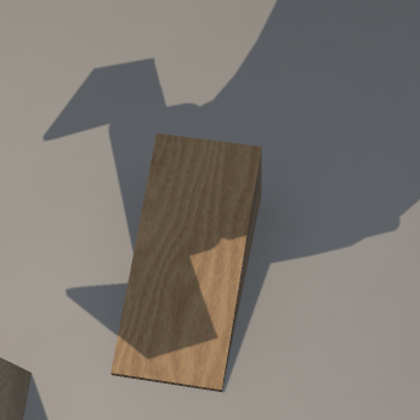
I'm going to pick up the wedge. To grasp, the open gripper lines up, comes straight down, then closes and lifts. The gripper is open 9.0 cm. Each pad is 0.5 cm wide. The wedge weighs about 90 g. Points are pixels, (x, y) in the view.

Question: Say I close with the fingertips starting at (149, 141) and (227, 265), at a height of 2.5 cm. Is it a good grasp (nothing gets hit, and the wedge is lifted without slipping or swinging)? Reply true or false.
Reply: false
